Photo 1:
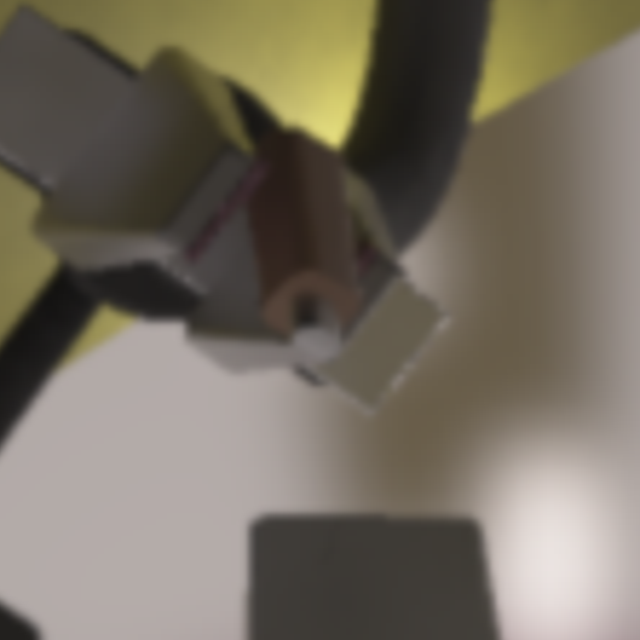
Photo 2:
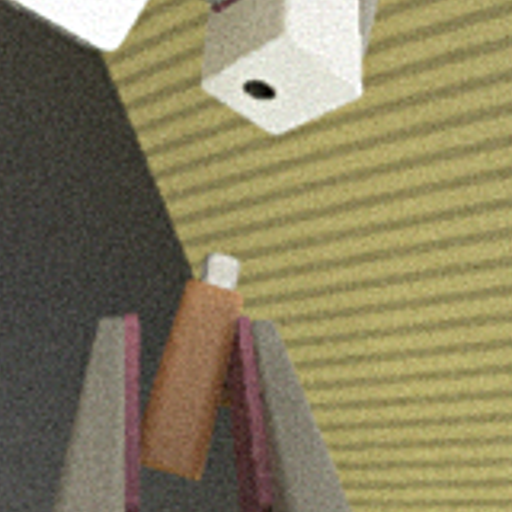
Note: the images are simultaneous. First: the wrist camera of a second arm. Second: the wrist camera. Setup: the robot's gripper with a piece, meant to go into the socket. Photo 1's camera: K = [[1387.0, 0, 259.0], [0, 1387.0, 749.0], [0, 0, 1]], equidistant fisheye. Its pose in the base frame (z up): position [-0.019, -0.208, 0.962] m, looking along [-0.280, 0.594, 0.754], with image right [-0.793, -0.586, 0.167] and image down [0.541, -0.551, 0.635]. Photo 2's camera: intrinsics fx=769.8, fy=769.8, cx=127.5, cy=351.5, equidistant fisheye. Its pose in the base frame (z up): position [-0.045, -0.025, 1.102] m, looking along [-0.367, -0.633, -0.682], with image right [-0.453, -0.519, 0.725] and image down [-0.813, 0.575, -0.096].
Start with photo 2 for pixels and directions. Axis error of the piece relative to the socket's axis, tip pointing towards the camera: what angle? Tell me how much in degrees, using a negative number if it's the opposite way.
4.0
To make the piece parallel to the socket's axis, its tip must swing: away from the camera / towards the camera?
away
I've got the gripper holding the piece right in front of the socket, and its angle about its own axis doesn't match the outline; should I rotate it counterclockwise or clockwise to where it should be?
Rotate it 37.5° clockwise.
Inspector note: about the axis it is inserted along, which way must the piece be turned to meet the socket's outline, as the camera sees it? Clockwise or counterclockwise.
clockwise
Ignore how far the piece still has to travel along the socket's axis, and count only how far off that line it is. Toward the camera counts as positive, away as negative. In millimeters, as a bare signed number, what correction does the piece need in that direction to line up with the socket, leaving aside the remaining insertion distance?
1.9
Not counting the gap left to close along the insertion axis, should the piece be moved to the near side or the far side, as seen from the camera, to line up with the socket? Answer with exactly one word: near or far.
near
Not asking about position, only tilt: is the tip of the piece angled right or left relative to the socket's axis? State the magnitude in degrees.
right, 9.1°
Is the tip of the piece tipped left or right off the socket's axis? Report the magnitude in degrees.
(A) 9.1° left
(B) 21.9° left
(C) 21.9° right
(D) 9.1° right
D
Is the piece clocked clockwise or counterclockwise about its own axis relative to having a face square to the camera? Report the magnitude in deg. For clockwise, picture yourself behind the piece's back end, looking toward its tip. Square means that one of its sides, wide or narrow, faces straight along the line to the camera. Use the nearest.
Hard to tell from this view: probably between 26.0° clockwise and 13.0° counterclockwise. A closer look or another angle would help.
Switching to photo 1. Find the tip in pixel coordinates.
(316, 344)
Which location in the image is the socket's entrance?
(339, 578)
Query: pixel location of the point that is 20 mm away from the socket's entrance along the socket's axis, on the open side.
(331, 436)
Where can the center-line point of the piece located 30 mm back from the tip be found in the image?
(292, 173)
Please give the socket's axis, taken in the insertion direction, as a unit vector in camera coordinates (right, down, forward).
[-0.01, 0.76, -0.65]
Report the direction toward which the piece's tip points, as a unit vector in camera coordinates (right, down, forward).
[0.06, 0.85, -0.53]
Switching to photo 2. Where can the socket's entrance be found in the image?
(259, 90)
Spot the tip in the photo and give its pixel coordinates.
(223, 259)
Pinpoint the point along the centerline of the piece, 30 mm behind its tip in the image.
(167, 457)
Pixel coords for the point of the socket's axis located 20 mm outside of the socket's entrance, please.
(252, 195)
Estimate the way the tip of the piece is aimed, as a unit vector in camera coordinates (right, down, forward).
[0.28, -0.94, 0.21]
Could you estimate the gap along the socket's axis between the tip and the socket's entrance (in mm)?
30.2 mm
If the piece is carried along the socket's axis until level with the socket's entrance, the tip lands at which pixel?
(238, 95)
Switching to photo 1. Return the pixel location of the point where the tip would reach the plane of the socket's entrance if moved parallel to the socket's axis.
(326, 544)
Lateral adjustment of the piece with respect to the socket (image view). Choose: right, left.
Right
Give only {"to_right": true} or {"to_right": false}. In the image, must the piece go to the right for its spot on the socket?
{"to_right": true}
